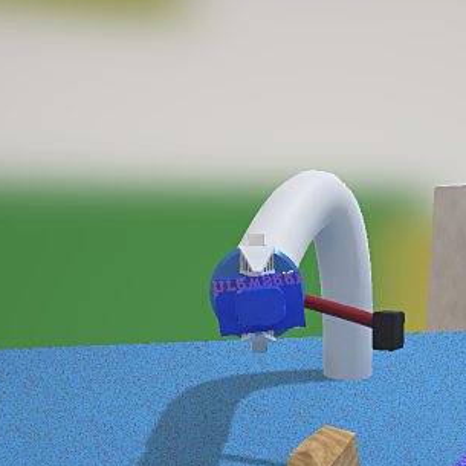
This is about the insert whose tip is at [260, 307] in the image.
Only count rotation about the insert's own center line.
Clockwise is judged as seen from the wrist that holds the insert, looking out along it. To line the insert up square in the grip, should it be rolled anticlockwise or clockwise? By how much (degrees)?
Anticlockwise, 6°
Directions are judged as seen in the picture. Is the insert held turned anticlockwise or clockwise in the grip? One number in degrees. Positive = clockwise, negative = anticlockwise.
-6
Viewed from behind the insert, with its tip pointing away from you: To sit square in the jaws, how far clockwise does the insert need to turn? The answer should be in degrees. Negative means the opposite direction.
-6
